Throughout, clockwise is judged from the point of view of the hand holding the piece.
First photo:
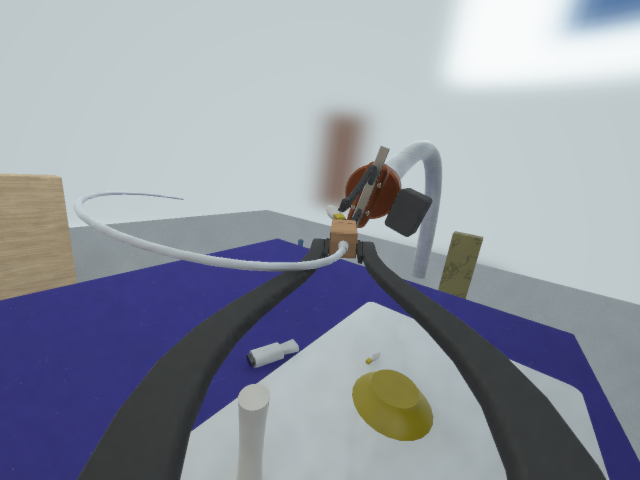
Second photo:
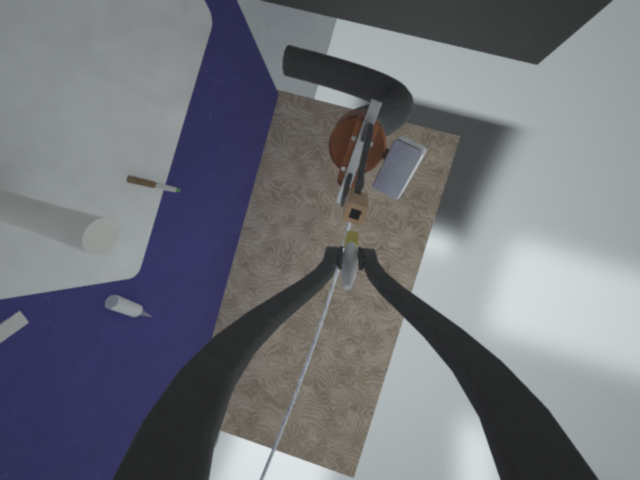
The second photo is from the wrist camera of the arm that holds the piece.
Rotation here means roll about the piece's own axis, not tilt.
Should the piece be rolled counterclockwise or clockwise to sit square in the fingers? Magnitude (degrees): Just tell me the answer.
counterclockwise, 15 deg

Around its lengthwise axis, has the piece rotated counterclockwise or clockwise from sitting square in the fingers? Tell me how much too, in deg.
clockwise, 15 deg
